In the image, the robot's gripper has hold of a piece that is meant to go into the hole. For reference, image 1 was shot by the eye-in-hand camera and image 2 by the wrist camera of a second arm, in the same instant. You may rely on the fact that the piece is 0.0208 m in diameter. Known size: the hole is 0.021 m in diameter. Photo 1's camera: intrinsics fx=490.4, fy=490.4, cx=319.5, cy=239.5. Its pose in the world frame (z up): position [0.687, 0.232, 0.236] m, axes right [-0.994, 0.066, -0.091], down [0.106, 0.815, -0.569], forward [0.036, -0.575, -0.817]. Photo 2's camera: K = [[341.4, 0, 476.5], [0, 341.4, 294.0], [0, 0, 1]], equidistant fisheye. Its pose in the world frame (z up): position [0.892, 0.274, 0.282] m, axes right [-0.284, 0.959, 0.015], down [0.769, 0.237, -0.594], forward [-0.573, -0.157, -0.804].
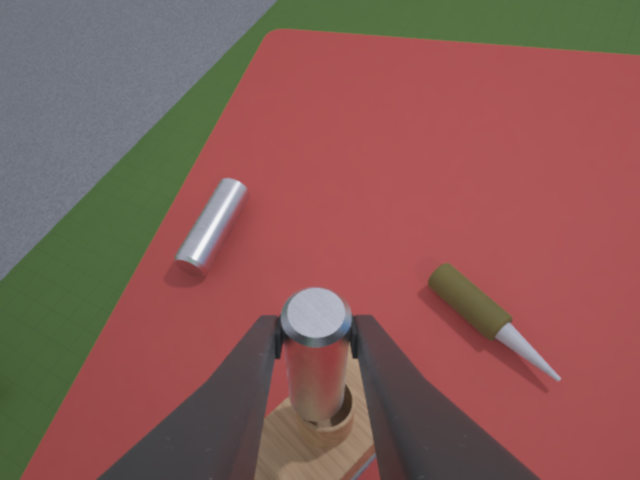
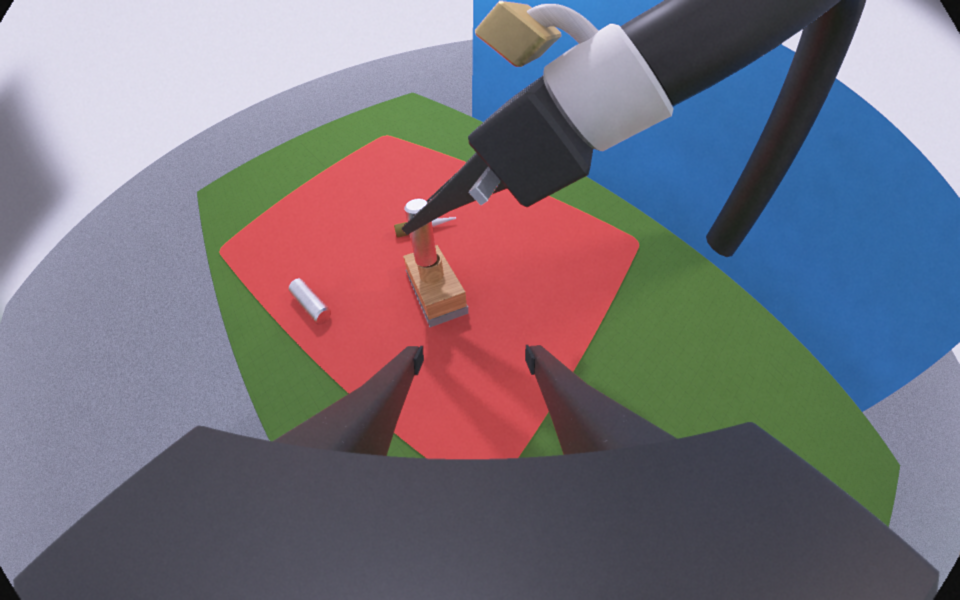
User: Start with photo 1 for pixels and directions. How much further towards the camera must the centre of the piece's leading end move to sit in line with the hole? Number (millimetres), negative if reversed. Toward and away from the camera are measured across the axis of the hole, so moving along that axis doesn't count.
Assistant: 1
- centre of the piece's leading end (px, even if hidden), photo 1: (316, 396)
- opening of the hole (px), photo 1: (325, 400)
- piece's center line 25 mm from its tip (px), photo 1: (316, 367)
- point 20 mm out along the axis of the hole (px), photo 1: (326, 378)
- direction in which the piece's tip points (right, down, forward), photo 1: [0.00, 0.64, 0.76]
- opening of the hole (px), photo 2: (429, 259)
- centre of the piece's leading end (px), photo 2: (426, 260)
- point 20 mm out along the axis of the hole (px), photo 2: (426, 243)
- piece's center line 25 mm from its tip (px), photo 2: (422, 239)
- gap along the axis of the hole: 2 mm
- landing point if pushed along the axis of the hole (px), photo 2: (426, 261)
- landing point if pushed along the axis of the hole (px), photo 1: (316, 398)
